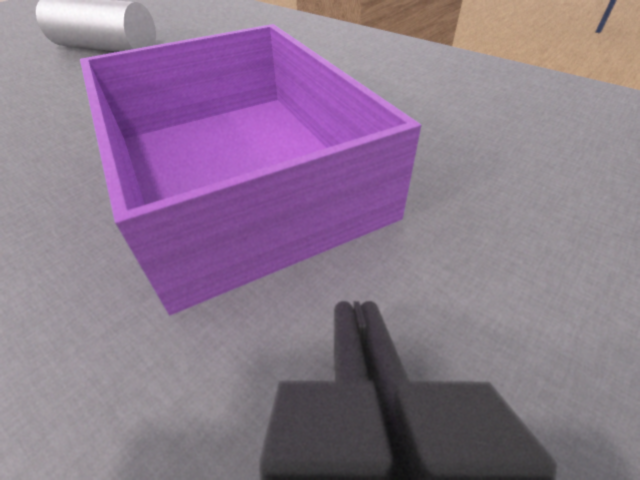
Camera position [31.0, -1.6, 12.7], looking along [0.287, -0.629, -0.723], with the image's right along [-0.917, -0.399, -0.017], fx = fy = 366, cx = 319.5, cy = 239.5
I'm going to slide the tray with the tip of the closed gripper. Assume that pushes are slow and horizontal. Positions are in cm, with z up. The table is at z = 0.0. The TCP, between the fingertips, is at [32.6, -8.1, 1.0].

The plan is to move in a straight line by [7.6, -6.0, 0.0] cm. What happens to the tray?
It slides along with almost no turn.

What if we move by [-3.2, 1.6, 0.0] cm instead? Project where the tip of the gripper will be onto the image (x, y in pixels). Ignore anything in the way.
[439, 413]
